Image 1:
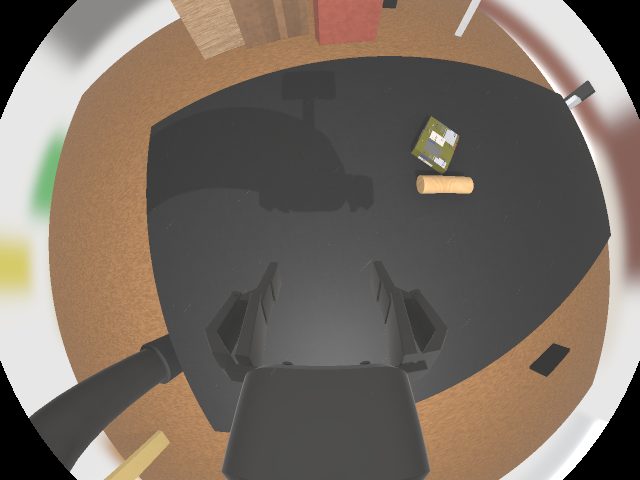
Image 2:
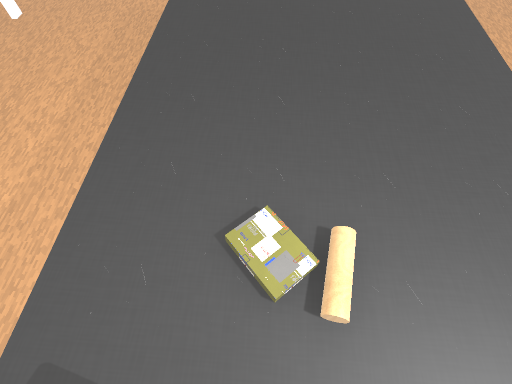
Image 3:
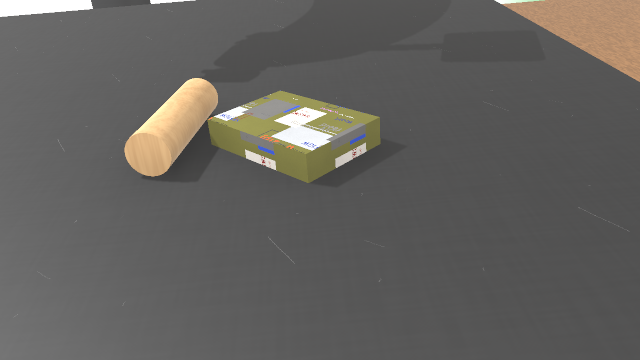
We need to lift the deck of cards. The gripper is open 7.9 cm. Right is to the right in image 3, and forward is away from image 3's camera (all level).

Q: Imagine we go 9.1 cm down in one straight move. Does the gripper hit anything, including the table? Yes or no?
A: No
